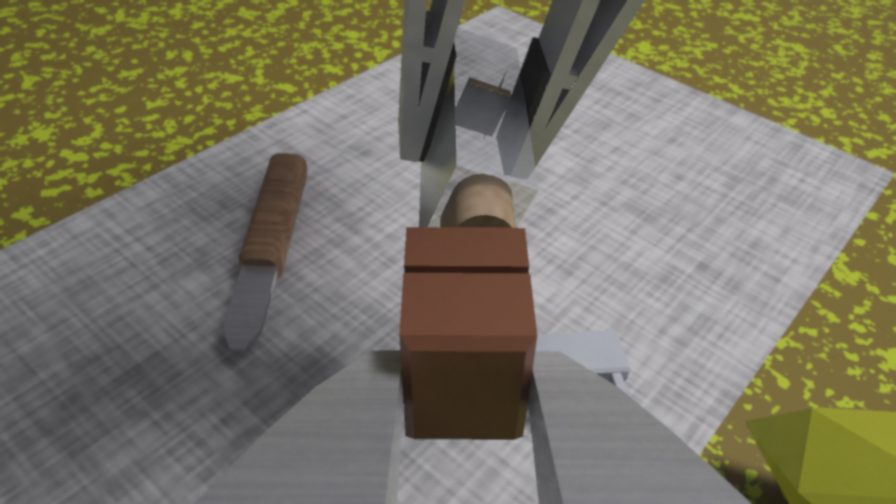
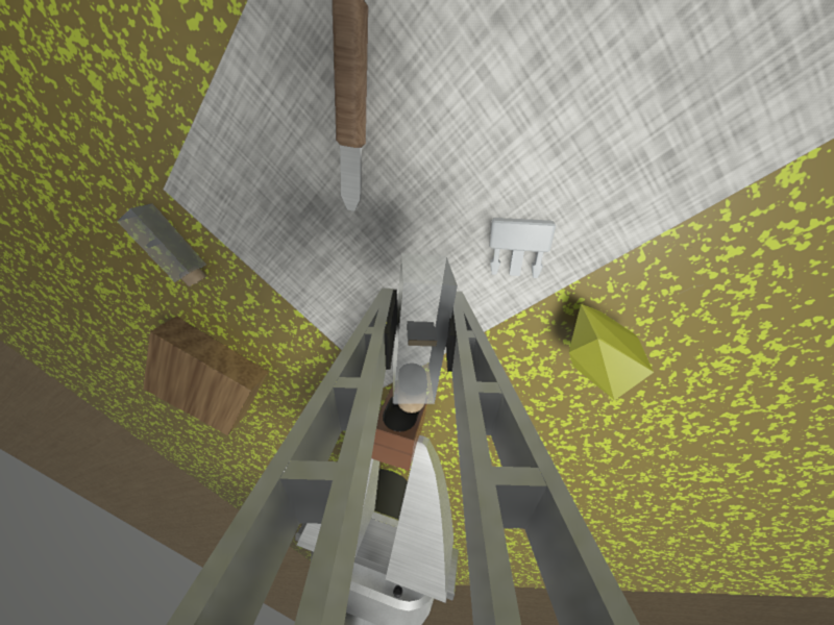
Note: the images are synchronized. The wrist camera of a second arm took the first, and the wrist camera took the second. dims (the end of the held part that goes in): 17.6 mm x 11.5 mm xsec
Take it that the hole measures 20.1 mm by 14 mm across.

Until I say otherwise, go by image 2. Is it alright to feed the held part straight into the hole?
No. Roll the held part 20 degrees clockwise, as seen from its rear end. Move the held part 2.9 mm left and 0.9 mm towards the camera. Then push it straight in.
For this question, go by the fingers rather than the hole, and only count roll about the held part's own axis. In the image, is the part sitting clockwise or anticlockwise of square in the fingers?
anticlockwise
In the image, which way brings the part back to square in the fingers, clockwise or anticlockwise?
clockwise
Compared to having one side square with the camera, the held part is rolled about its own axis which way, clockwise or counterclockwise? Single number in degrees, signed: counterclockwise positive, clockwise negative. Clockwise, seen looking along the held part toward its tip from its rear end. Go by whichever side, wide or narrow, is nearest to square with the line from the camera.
9
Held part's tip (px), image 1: (477, 249)
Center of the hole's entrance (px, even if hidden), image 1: (463, 280)
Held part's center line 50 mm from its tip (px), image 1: (470, 100)
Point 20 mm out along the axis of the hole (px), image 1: (462, 205)
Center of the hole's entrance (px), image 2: (402, 411)
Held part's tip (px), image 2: (410, 396)
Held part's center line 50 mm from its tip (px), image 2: (423, 297)
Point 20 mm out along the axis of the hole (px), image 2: (405, 379)
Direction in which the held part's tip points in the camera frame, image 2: [-0.12, 0.83, 0.54]
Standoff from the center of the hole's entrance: 9.4 mm
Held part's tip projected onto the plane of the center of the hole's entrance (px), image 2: (408, 410)
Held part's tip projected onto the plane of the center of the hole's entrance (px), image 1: (479, 286)
